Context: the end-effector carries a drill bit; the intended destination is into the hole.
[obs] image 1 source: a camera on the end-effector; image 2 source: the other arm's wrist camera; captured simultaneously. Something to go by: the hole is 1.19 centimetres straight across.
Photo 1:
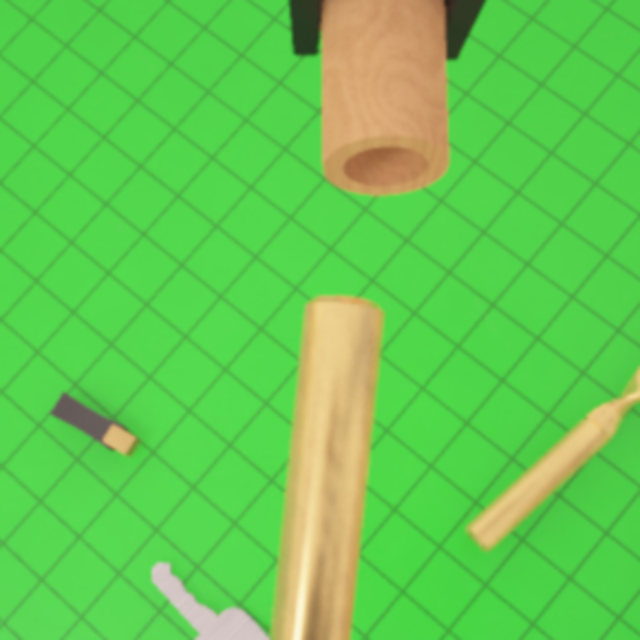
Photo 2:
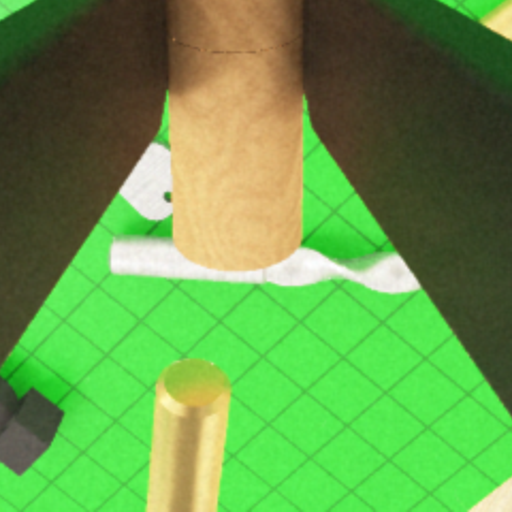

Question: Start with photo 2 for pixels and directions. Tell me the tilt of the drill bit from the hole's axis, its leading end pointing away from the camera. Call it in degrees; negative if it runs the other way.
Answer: -9
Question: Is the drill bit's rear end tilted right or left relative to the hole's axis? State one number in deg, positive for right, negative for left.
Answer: -6
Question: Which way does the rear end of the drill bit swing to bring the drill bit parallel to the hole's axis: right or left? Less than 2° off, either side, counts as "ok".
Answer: right
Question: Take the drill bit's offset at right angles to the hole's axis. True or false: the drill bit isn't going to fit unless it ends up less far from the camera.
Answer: False
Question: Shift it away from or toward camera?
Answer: Away
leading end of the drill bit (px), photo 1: [345, 302]
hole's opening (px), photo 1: [385, 167]
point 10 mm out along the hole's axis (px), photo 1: [386, 235]
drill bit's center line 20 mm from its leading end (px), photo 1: [329, 452]
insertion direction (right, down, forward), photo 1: [-0.01, -0.99, 0.15]
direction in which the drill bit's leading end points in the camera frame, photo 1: [0.10, -0.99, 0.00]
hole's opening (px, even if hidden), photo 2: [237, 235]
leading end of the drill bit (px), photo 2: [194, 382]
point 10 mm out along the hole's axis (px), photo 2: [238, 297]
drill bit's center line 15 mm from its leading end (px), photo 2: [186, 454]
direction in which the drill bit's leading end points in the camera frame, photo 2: [0.10, -0.88, -0.46]
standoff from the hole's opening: 21.1 mm
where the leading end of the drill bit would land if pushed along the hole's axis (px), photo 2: [190, 252]
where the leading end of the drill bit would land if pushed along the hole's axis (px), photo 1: [343, 152]
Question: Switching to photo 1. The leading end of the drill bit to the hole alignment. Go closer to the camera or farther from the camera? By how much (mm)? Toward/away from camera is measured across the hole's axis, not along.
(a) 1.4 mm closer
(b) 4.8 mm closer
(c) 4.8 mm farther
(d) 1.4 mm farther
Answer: c
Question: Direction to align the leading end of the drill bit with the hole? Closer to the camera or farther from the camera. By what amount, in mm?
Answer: 4.8 mm farther
